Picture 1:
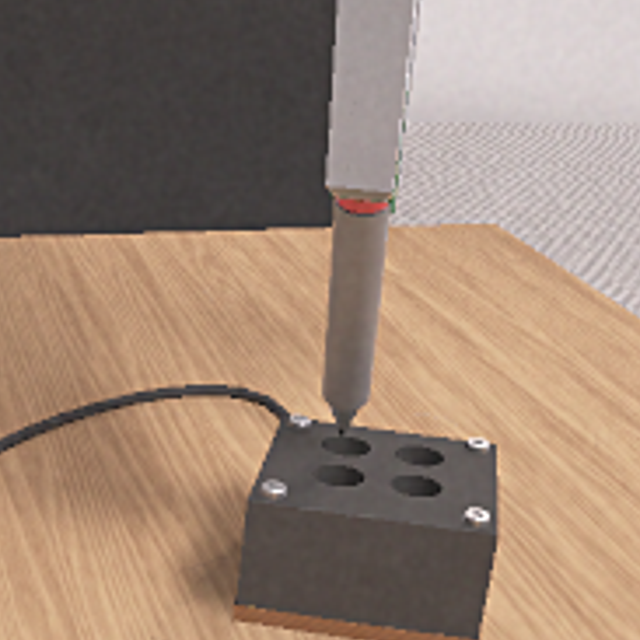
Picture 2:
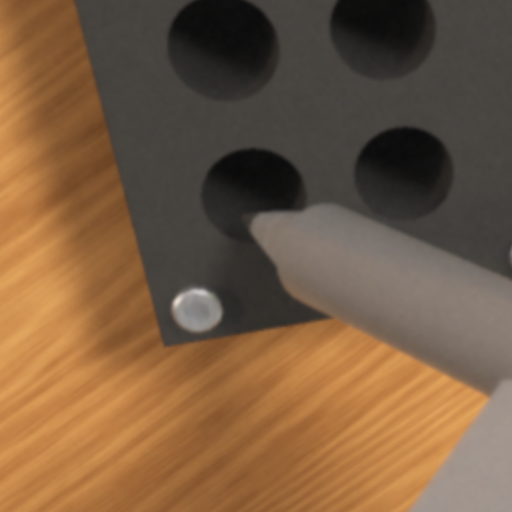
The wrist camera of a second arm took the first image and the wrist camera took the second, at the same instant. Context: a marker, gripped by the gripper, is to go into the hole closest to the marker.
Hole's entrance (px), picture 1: (346, 446)
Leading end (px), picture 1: (341, 433)
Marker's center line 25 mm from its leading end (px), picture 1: (347, 371)
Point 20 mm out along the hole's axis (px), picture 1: (354, 376)
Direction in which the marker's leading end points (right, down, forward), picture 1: [0.05, 0.75, 0.65]
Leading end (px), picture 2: (246, 218)
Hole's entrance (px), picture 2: (254, 196)
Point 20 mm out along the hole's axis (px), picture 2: (267, 260)
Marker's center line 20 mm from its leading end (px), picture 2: (335, 260)
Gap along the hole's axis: 2.6 mm
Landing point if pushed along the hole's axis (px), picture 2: (244, 210)
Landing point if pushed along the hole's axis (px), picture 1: (340, 443)
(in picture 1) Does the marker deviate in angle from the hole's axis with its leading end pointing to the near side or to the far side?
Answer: Far side
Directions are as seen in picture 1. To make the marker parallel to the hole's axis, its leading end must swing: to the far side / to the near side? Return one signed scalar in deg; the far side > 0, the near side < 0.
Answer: -29
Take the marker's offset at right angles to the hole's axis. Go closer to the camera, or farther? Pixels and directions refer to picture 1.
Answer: Closer.
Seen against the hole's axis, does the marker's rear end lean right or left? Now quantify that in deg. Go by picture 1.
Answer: 1° left
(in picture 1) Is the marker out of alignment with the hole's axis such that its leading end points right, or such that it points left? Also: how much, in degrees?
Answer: 1° right
